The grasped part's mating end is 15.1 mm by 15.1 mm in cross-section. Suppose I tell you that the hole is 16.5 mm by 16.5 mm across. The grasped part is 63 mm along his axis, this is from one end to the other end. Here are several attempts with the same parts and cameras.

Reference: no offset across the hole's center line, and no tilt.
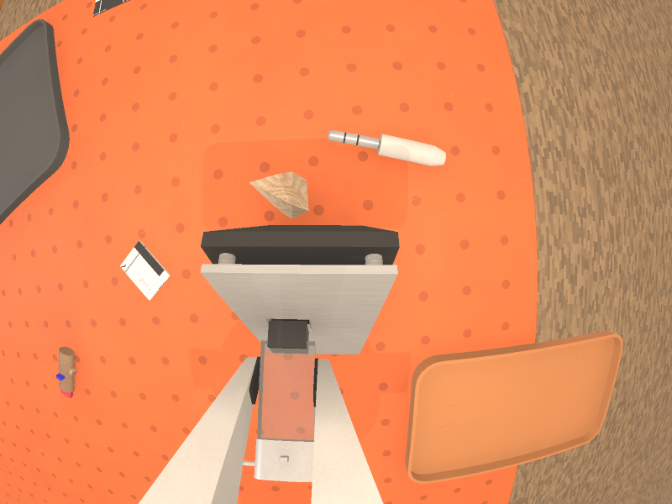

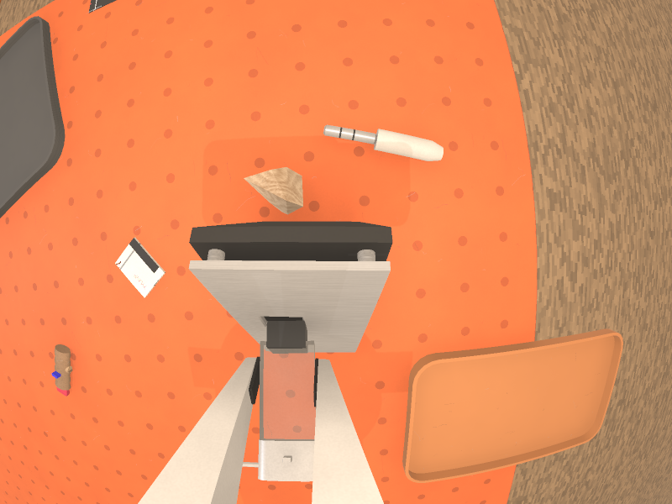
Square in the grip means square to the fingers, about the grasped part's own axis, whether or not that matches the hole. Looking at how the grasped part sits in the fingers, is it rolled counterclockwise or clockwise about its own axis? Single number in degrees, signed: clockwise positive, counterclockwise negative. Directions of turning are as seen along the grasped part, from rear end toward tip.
0

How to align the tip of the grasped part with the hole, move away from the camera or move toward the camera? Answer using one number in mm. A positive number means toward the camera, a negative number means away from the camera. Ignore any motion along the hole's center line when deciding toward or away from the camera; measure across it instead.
2

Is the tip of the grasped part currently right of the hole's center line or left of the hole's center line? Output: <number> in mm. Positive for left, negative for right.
-2

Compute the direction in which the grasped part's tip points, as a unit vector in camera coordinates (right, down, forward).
[-0.04, -0.90, 0.43]

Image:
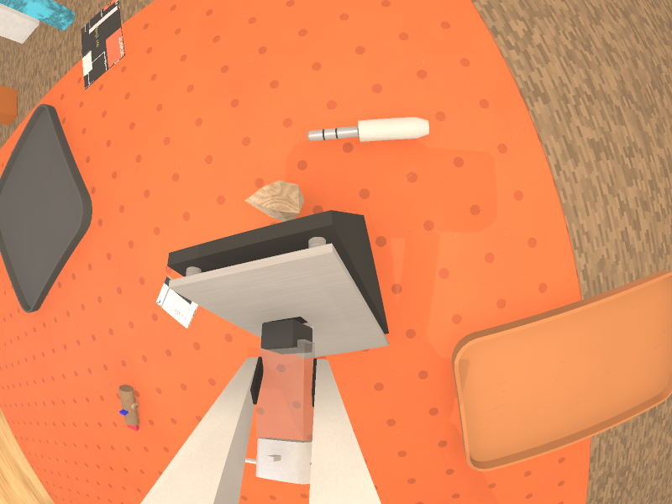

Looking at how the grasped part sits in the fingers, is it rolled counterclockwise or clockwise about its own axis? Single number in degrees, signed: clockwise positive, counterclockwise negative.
-27

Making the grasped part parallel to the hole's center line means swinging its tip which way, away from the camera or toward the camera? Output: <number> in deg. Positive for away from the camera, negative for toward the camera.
2

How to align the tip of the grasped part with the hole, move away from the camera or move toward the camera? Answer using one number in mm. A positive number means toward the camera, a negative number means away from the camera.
-3

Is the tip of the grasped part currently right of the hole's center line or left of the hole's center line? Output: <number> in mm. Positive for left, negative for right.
0

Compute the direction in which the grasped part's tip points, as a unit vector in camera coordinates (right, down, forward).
[0.00, -0.90, 0.44]

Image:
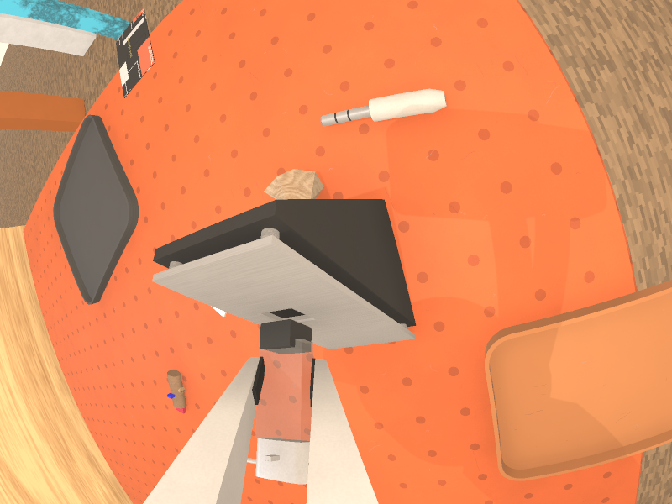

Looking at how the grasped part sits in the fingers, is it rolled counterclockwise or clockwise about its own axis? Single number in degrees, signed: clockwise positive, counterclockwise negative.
-30

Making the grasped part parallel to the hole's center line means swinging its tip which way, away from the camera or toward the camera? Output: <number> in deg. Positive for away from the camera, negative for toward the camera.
0

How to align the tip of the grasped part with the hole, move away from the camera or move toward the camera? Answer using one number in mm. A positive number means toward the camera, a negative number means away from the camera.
0

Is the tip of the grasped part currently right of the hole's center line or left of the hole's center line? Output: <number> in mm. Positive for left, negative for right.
0

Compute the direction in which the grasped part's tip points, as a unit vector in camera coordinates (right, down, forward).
[-0.01, -0.90, 0.44]

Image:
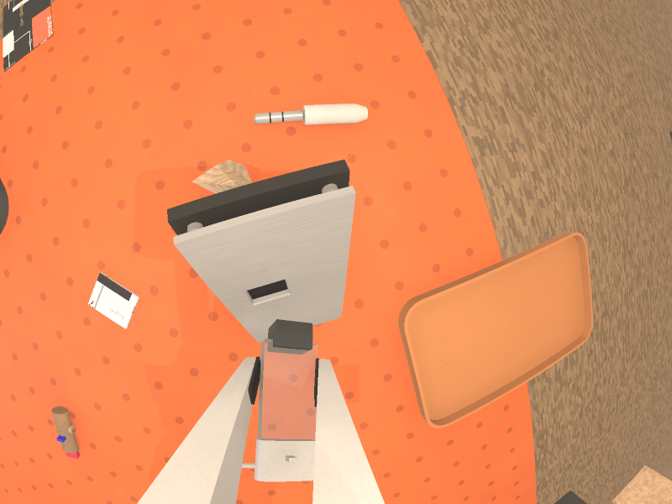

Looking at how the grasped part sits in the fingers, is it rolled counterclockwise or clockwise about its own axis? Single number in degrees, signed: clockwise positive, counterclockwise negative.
21

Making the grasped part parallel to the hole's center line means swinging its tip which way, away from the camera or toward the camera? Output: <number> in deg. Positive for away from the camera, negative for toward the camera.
1

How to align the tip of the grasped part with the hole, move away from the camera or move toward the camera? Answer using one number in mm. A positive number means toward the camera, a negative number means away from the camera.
4

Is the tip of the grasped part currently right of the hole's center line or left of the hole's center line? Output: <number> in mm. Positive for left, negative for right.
-5

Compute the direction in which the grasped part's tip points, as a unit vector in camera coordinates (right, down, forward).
[0.00, -0.90, 0.44]

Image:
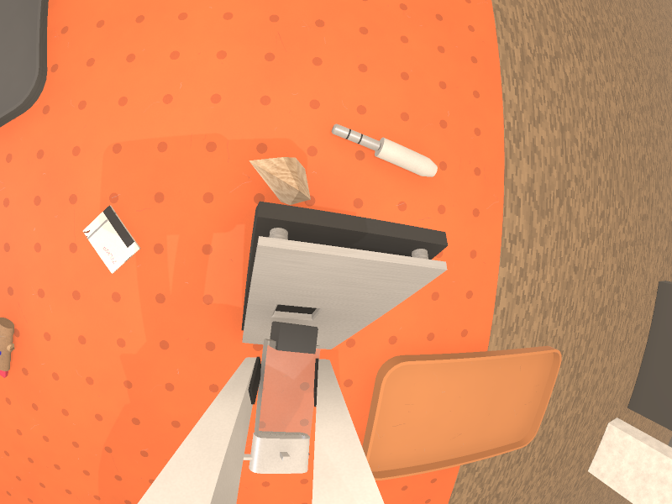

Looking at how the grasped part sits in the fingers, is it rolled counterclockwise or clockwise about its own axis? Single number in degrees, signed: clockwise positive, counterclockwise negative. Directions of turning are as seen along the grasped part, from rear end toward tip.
22

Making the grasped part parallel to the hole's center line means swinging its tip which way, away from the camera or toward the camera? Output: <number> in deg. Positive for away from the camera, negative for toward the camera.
15

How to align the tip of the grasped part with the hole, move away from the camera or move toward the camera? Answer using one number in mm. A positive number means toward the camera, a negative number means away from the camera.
2

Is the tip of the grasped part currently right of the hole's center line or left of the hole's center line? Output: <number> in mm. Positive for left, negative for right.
0

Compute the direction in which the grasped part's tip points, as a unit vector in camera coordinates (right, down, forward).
[0.11, -0.97, 0.20]

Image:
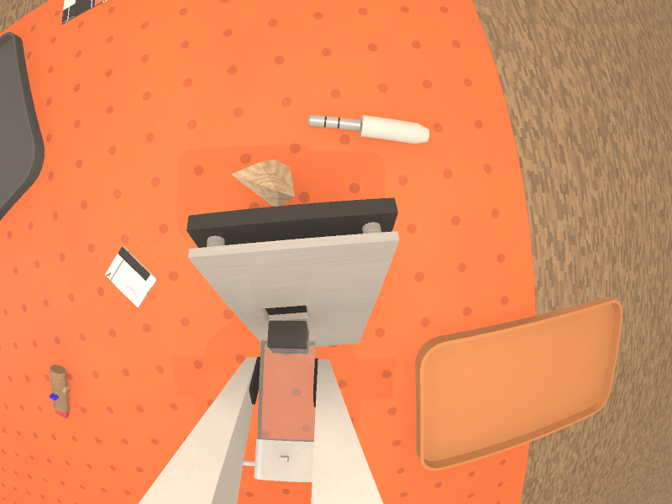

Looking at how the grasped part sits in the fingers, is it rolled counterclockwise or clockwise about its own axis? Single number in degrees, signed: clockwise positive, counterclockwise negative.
0

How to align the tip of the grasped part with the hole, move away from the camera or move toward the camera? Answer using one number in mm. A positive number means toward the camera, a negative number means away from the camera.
9

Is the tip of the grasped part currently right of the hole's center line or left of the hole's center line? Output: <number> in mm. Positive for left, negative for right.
-1

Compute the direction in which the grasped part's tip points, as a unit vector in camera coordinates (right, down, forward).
[0.00, -0.90, 0.44]

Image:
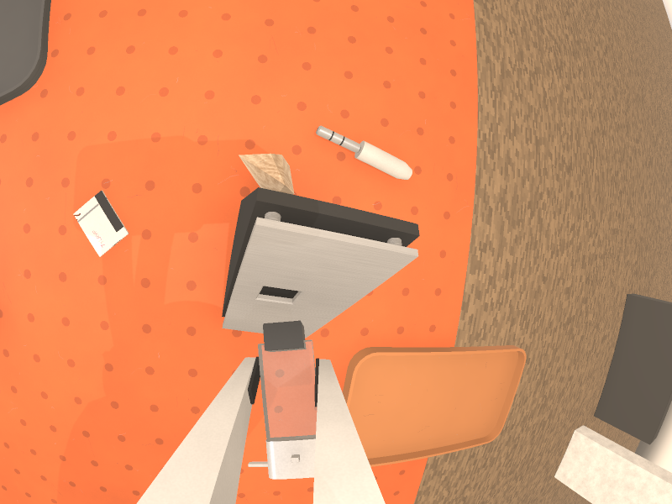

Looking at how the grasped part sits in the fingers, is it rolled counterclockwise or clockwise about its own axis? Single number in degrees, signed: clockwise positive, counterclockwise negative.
0

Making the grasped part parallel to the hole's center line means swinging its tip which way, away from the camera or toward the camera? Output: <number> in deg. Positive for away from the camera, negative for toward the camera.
8

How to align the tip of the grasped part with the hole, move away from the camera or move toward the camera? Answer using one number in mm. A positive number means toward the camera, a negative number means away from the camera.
-4

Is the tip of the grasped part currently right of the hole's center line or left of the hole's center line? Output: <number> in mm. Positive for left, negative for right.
-3

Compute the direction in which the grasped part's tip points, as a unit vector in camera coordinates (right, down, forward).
[-0.10, -0.94, 0.31]
